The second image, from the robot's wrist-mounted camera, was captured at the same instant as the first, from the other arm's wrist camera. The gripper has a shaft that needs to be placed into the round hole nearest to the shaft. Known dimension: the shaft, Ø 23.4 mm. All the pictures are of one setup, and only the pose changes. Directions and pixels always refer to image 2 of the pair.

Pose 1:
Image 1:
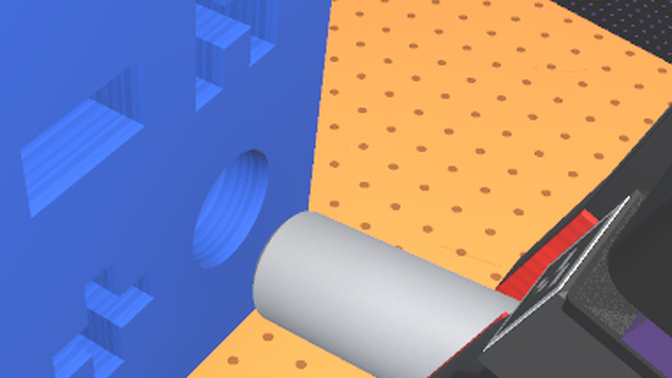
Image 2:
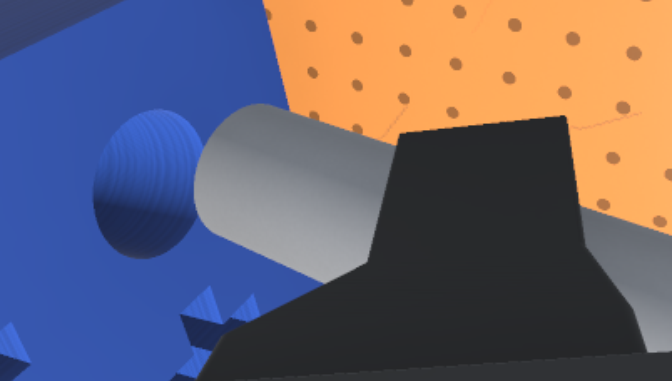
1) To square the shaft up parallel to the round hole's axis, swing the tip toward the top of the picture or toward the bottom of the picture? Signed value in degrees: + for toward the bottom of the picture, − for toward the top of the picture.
10

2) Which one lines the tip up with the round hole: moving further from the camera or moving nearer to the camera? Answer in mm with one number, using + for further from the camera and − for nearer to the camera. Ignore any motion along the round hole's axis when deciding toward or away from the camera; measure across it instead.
-5

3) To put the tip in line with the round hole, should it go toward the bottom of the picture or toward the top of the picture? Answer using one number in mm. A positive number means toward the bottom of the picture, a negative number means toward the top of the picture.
5

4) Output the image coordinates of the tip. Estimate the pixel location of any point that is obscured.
(243, 168)

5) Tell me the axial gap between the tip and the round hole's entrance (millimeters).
14

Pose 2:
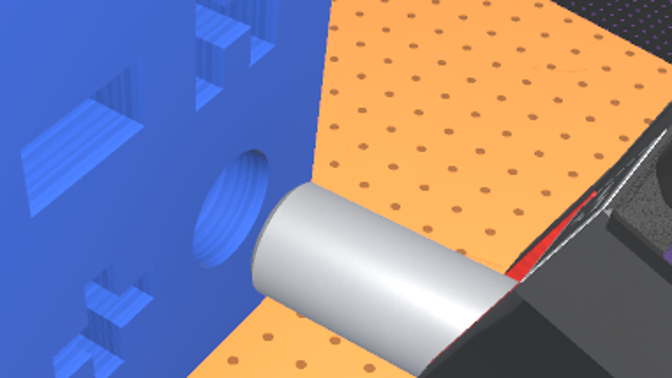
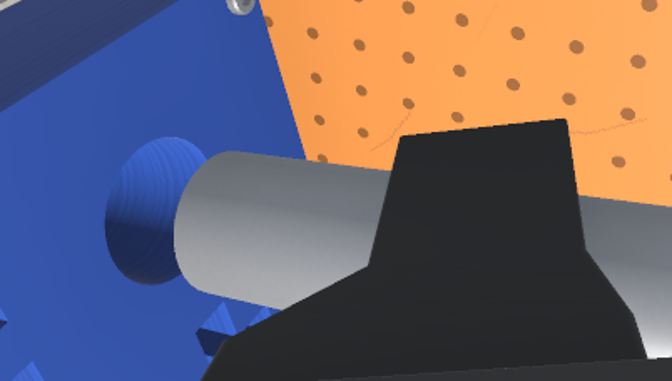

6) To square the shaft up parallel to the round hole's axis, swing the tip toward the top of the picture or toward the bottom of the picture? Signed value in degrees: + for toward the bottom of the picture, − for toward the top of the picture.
0

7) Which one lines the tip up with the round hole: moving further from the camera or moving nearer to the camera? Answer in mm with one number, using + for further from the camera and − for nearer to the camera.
0

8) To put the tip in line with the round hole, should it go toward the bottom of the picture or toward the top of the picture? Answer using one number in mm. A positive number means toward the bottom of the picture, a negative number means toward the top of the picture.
0

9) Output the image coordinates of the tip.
(219, 220)

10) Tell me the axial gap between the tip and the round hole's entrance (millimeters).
12

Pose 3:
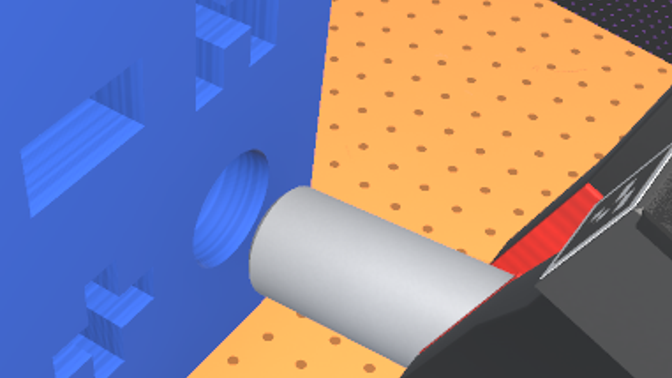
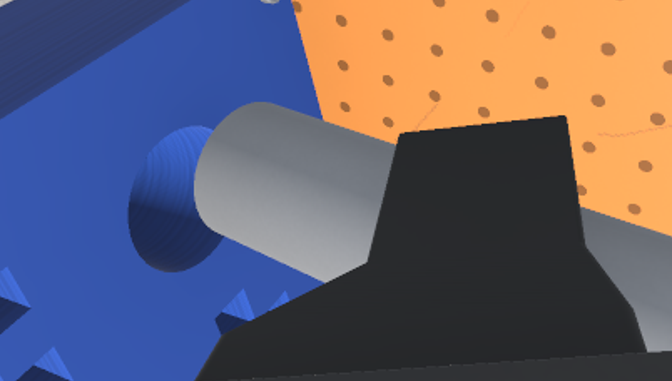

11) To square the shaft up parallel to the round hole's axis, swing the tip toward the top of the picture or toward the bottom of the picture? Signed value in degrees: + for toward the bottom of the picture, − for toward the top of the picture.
7

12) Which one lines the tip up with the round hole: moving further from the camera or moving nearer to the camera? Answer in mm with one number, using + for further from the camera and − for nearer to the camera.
-1

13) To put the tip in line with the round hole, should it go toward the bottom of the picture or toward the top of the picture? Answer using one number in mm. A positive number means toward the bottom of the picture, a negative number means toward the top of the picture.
7

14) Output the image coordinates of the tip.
(243, 166)

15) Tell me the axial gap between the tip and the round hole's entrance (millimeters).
9

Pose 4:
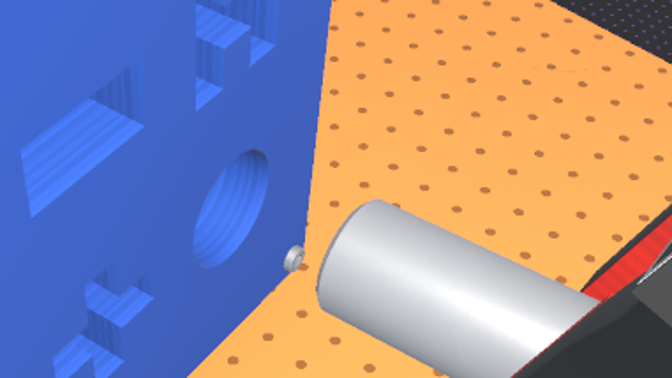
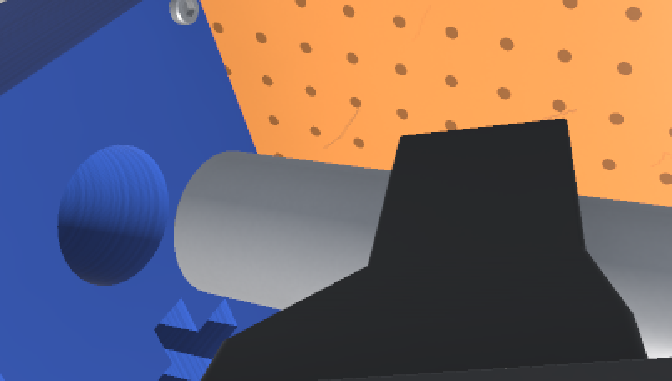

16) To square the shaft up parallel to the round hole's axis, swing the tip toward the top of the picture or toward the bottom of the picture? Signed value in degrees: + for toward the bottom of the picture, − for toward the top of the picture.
2

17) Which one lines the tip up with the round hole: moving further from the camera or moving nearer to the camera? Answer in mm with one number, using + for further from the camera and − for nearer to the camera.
3

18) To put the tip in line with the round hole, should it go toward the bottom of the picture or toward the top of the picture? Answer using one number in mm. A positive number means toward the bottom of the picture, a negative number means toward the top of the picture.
2

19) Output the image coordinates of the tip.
(219, 220)

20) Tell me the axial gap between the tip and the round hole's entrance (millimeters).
25

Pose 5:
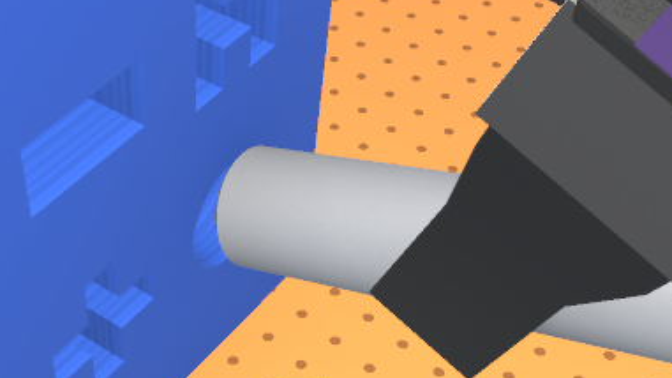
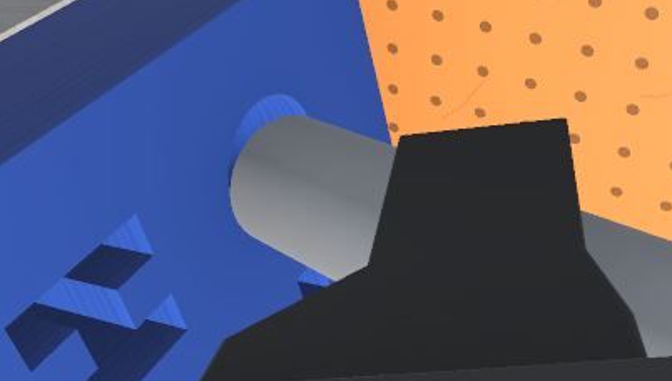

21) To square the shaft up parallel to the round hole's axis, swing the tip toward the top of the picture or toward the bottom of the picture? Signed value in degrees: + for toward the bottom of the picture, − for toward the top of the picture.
10

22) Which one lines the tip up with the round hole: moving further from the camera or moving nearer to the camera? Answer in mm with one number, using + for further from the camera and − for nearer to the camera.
2

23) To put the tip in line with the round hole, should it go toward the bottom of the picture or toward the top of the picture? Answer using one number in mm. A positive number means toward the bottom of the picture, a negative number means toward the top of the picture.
-2

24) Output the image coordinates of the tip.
(282, 177)

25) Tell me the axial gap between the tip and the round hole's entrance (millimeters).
4
